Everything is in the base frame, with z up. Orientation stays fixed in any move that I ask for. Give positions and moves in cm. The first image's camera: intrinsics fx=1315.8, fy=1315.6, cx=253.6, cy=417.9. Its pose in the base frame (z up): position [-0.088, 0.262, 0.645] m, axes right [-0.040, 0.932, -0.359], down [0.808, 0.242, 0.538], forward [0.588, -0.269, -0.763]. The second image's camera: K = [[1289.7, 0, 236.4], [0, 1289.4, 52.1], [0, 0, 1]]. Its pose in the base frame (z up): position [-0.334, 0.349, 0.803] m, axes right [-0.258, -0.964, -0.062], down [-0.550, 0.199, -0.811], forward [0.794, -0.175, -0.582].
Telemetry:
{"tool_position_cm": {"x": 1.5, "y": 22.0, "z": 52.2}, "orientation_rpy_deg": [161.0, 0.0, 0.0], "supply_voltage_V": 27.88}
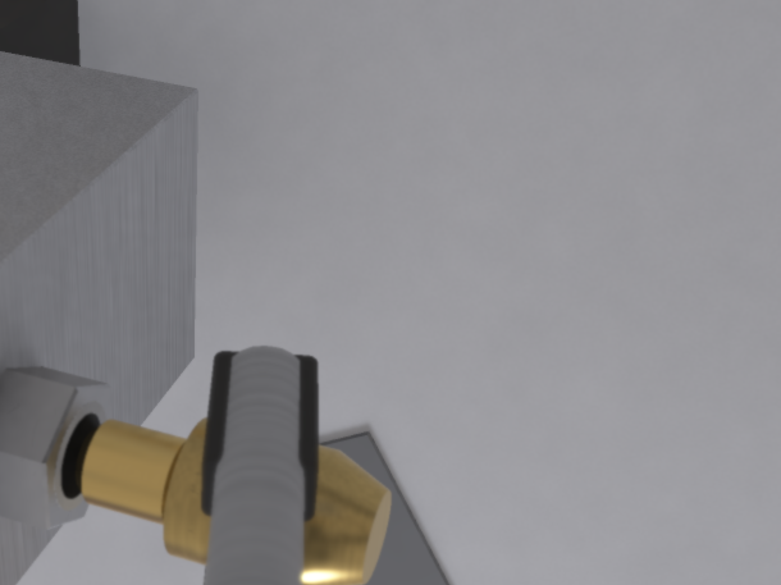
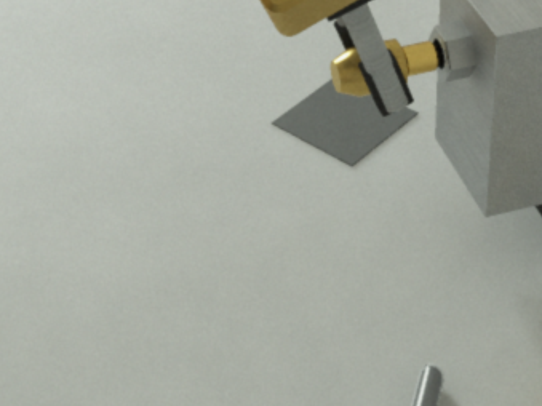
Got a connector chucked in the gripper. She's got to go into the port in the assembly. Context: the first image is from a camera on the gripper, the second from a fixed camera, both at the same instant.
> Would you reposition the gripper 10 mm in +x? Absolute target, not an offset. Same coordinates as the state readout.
{"x": 2.5, "y": 22.0, "z": 52.2}
